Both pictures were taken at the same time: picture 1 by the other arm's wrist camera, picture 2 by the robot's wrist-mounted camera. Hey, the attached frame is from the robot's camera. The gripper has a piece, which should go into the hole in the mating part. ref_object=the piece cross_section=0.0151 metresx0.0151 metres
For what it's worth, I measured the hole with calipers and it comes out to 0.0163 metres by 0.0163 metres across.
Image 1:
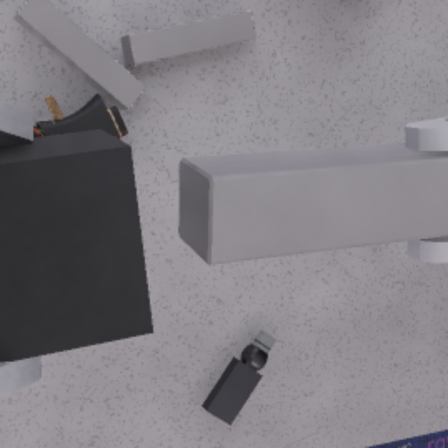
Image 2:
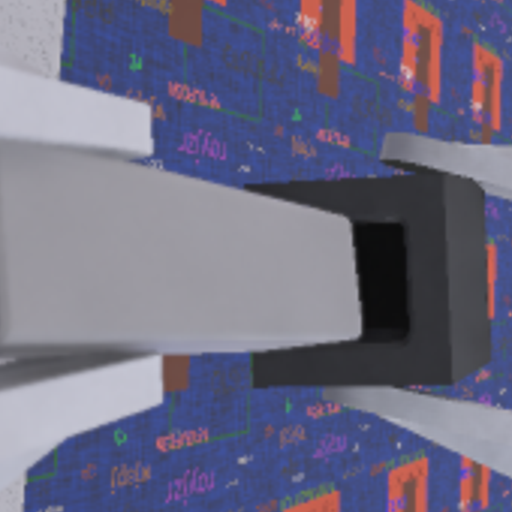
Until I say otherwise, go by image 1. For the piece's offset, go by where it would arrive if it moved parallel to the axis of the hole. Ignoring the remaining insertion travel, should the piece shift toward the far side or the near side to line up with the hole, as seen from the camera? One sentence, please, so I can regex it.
It should shift toward the near side.

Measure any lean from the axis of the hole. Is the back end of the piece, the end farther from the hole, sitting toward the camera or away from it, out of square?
Away from it

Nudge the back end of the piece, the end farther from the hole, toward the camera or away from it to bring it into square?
Toward the camera

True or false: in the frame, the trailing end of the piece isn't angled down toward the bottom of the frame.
False

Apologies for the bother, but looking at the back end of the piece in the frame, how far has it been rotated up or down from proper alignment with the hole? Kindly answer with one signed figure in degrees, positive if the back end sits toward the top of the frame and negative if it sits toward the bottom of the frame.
-4°
